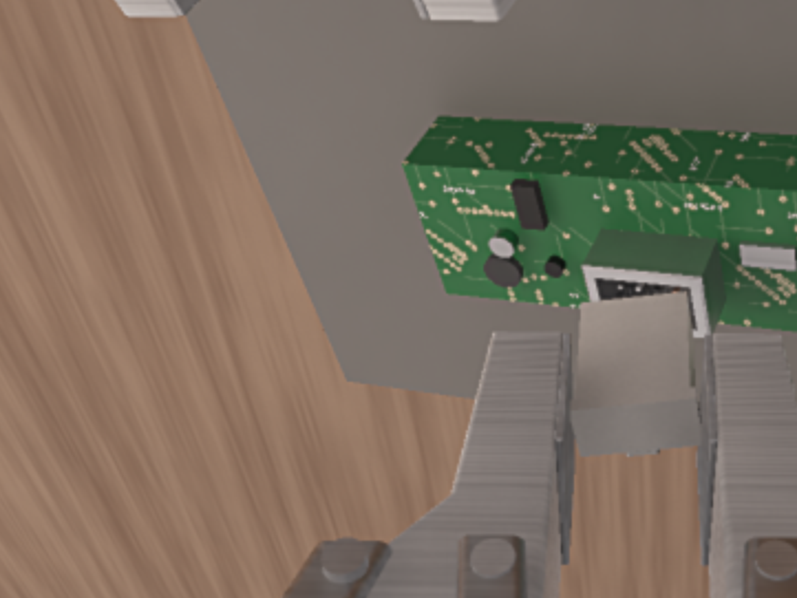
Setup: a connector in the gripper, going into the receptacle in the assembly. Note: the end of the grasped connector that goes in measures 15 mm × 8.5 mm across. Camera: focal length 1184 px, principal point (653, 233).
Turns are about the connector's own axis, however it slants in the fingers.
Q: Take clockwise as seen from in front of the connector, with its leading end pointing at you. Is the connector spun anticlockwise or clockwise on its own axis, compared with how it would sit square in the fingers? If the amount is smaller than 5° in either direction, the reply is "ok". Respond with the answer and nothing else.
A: clockwise
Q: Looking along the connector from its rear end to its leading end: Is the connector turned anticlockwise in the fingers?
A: yes
